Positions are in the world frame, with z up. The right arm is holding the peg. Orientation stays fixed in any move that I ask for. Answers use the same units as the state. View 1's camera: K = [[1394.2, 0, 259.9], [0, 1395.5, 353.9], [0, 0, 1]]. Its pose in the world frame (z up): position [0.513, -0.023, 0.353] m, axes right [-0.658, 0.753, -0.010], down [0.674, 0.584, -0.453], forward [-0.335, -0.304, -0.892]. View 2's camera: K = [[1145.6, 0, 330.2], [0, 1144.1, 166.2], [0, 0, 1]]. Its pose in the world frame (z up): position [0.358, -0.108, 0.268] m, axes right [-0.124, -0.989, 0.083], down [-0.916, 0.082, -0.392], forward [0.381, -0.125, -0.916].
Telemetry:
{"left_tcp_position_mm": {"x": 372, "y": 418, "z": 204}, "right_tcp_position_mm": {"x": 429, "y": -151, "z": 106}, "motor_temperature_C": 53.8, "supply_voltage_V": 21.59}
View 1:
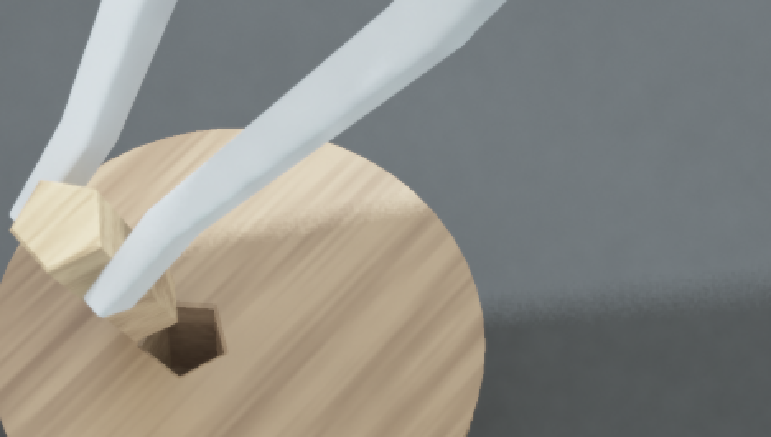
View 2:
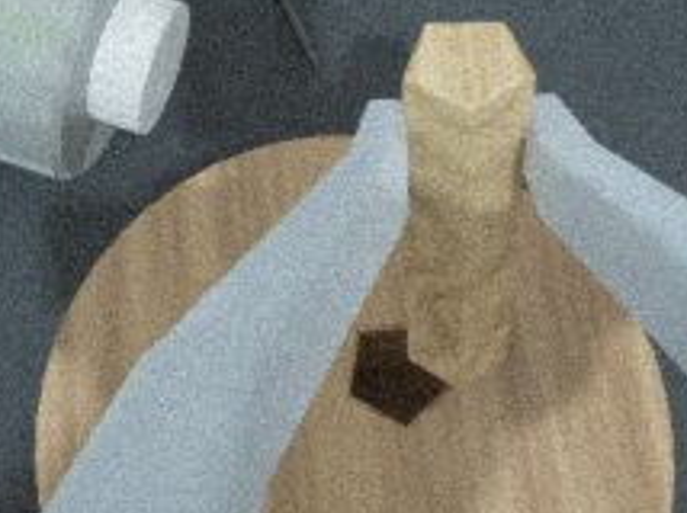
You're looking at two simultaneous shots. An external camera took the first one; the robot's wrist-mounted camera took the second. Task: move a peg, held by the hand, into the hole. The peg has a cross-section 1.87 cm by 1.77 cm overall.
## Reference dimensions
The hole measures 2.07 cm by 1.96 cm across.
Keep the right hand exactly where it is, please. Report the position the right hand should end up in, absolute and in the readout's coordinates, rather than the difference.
{"x": 429, "y": -151, "z": 106}
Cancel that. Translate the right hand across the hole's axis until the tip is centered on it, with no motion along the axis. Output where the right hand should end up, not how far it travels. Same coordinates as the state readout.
{"x": 427, "y": -140, "z": 106}
